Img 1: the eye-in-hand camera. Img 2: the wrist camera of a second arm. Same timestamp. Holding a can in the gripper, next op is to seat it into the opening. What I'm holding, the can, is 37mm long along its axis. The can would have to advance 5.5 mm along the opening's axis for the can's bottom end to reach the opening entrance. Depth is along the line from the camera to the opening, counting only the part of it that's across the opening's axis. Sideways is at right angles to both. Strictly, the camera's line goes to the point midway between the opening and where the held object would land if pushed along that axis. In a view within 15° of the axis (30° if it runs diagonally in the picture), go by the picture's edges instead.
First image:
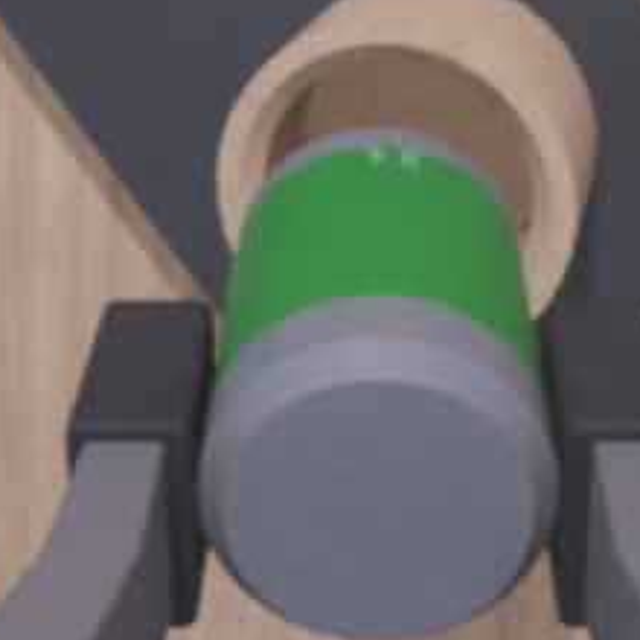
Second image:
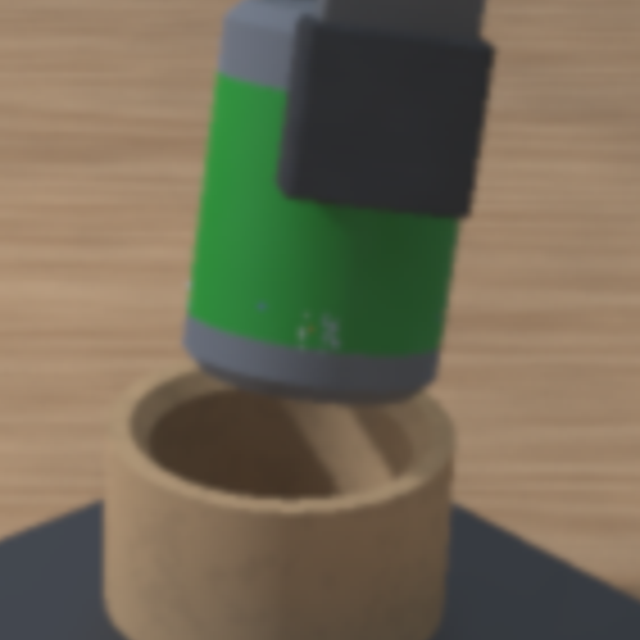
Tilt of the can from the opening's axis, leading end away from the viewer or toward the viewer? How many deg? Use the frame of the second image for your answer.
toward, 14 degrees
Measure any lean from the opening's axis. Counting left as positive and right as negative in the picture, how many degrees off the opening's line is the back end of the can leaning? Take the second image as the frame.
-5°
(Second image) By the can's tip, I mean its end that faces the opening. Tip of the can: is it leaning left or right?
Left.
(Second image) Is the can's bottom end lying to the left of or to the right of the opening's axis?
right
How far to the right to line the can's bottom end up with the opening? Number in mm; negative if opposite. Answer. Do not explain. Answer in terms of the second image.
-2.4
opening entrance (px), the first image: (391, 198)
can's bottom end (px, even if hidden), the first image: (378, 244)
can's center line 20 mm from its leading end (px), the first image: (378, 369)
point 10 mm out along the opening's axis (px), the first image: (366, 238)
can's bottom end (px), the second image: (306, 378)
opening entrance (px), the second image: (281, 426)
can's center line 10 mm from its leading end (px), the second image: (320, 282)
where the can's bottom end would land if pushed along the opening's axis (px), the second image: (304, 426)
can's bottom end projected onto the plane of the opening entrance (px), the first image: (391, 222)
